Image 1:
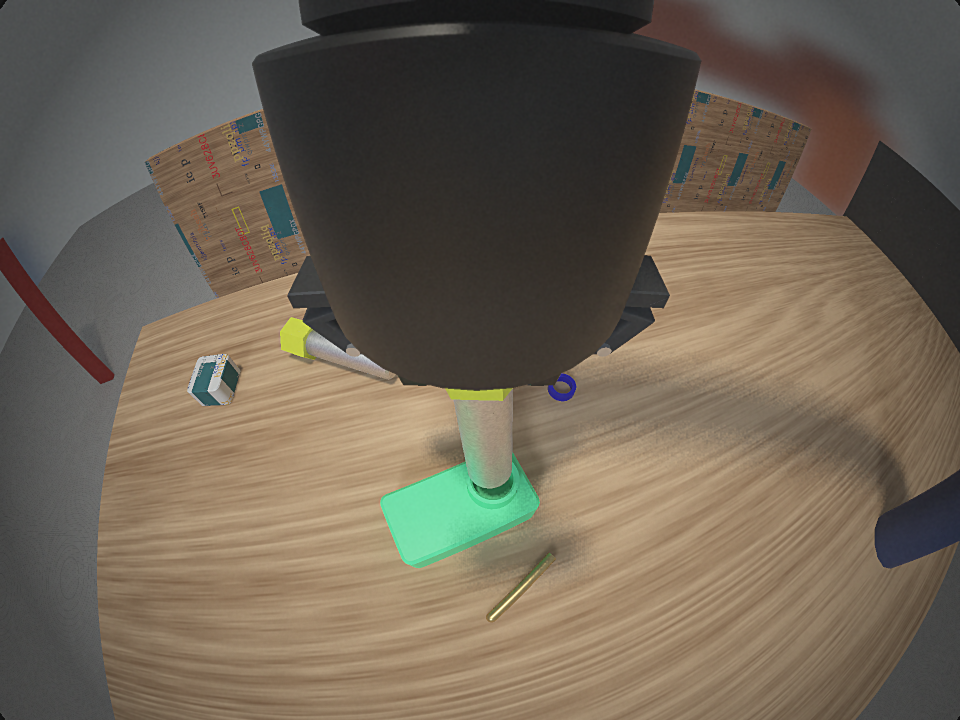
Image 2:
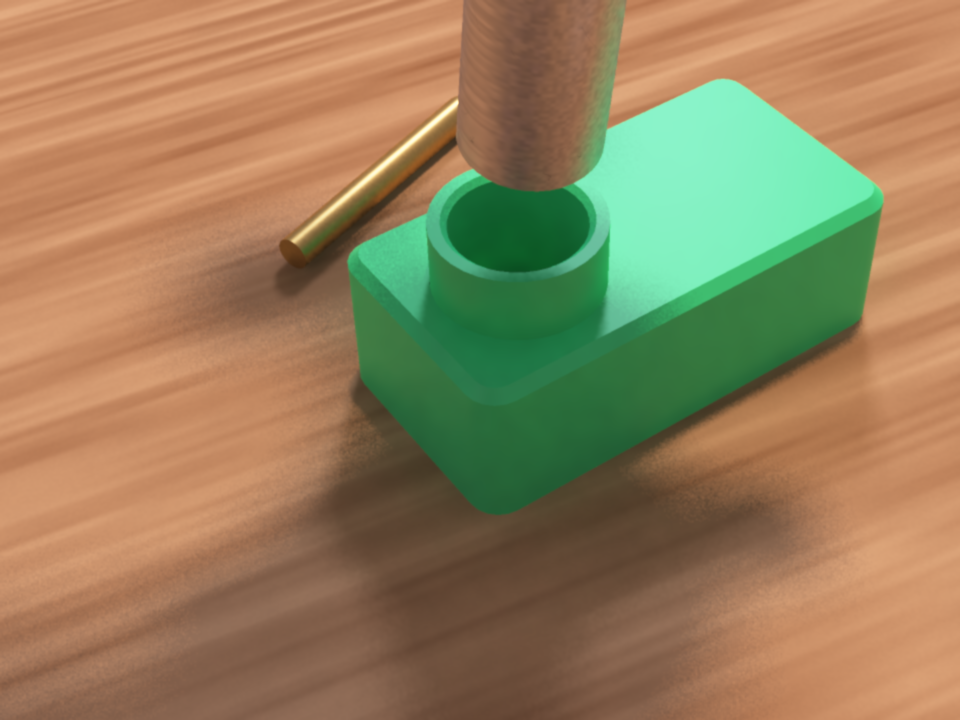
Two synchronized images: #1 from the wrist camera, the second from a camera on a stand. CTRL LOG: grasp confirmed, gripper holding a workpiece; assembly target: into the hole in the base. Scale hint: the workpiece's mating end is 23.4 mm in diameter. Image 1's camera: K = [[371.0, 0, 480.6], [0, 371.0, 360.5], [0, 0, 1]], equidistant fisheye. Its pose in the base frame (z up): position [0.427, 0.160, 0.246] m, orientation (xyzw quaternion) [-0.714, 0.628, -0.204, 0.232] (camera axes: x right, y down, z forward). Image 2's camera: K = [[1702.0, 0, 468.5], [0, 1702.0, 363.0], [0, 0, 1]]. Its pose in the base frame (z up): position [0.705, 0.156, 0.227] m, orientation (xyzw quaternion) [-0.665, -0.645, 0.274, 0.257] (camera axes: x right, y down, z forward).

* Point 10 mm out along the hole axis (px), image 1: (493, 472)
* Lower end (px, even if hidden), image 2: (529, 145)
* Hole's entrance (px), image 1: (492, 478)
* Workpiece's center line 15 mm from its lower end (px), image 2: (536, 75)
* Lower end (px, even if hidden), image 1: (489, 469)

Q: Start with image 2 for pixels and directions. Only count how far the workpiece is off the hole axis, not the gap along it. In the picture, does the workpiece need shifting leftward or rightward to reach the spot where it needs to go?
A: It needs shifting leftward.

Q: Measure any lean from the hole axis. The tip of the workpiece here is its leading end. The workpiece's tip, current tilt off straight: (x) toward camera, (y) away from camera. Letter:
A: y

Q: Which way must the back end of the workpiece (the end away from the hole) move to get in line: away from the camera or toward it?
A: Away from the camera
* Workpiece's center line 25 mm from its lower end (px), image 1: (487, 446)
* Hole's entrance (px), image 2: (517, 219)
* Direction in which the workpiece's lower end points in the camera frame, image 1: [0.06, 0.69, 0.72]

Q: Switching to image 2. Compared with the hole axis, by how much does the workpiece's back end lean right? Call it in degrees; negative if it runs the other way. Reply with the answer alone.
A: +5
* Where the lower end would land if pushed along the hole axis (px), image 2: (530, 217)
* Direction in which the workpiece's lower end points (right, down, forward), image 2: [-0.05, 0.60, 0.80]
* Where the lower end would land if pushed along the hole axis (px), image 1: (489, 478)
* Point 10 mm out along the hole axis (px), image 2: (517, 171)

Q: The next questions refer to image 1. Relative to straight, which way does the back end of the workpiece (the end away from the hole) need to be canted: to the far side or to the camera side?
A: Camera side

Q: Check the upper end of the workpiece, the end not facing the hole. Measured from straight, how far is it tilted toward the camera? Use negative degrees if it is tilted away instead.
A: -7°
